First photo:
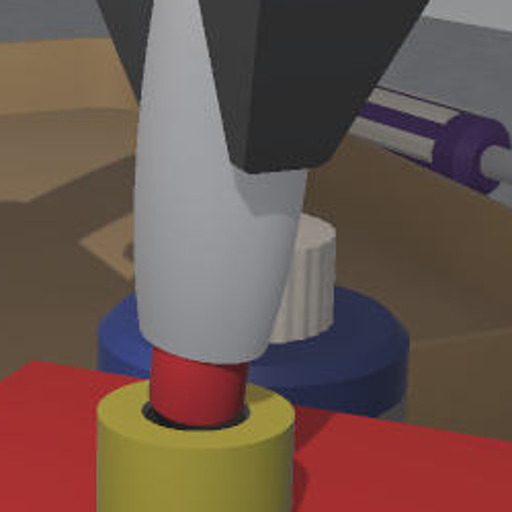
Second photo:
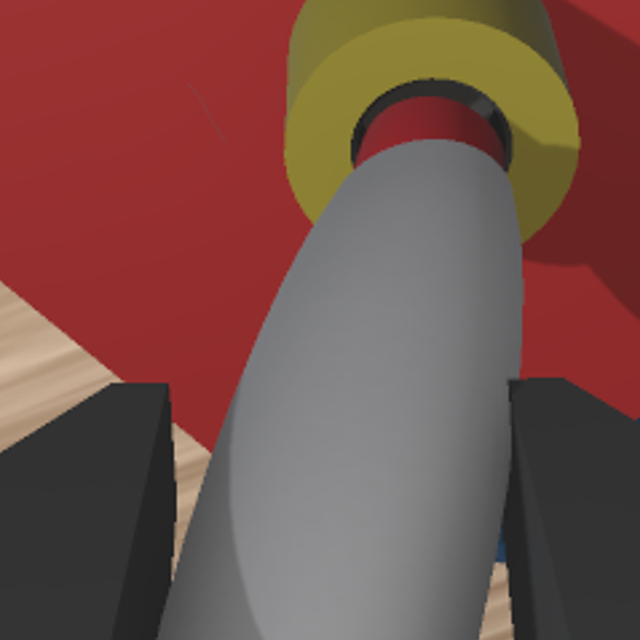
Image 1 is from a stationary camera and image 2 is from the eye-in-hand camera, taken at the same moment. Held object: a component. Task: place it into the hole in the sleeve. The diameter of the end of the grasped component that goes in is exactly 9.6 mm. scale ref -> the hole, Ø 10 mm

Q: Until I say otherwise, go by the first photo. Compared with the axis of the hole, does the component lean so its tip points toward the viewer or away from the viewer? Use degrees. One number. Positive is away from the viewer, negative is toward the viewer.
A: 10

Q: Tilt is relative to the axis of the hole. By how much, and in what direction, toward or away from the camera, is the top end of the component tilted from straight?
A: 10° toward the camera

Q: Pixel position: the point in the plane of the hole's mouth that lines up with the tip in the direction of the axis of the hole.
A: [195, 410]

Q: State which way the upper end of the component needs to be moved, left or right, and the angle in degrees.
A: Left, 4 degrees

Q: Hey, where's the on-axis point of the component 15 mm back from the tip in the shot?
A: [210, 268]

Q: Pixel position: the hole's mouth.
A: [196, 411]

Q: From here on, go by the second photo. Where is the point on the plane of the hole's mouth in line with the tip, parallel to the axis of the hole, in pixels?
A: [432, 149]

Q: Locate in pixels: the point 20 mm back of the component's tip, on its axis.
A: [389, 336]

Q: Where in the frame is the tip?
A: [433, 157]

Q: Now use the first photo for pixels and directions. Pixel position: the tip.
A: [195, 401]

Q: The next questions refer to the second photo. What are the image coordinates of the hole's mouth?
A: [431, 150]

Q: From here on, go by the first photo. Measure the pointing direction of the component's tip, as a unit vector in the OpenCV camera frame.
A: [-0.11, 0.89, 0.43]

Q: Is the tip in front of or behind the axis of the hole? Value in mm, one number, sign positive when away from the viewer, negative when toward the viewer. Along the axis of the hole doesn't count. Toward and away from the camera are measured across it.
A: 0.0

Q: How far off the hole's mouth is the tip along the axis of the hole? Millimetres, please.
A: 1.0 mm

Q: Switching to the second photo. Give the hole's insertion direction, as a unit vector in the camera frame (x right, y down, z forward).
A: [-0.01, -0.46, 0.89]

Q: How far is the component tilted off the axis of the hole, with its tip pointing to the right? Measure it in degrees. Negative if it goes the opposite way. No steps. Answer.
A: 10

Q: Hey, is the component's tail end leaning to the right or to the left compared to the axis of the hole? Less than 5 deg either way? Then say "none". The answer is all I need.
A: left
